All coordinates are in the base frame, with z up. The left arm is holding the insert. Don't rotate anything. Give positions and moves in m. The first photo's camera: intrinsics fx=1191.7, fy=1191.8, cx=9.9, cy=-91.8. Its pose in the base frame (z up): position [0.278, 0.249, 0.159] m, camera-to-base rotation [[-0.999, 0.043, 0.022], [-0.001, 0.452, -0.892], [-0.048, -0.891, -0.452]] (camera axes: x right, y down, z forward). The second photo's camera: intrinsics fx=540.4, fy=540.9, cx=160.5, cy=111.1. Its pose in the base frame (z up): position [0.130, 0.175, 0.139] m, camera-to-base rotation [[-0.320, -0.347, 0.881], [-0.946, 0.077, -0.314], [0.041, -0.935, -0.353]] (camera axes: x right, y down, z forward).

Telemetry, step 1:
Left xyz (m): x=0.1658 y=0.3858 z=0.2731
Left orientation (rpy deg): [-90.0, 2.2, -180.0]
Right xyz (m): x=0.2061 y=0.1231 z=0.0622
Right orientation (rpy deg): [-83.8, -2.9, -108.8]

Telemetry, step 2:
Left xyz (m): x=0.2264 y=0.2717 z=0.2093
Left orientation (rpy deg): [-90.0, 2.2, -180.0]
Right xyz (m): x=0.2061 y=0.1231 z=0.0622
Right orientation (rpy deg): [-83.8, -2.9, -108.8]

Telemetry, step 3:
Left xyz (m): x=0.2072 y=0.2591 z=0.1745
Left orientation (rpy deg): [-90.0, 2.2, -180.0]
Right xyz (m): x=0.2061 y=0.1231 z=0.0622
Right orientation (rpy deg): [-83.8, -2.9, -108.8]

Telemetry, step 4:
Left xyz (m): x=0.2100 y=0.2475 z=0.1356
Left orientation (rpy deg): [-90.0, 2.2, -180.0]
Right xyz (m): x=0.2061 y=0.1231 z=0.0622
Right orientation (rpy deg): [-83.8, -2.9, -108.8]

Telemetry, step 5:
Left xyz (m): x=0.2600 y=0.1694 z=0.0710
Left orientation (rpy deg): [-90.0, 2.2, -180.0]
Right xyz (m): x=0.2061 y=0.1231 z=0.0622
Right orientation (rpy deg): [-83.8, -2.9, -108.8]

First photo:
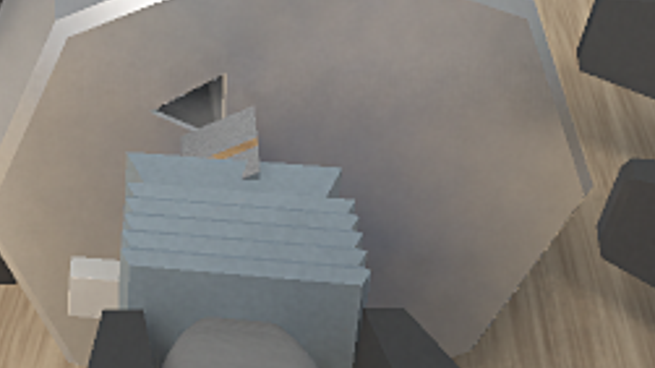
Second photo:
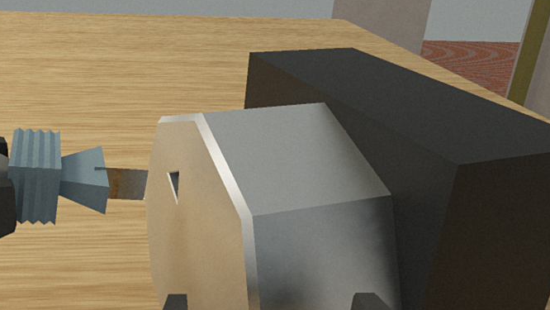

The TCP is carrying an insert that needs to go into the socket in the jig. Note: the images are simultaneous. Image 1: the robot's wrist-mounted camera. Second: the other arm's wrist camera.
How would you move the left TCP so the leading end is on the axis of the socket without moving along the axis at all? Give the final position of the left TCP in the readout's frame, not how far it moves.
x=0.2619 y=0.1694 z=0.0681
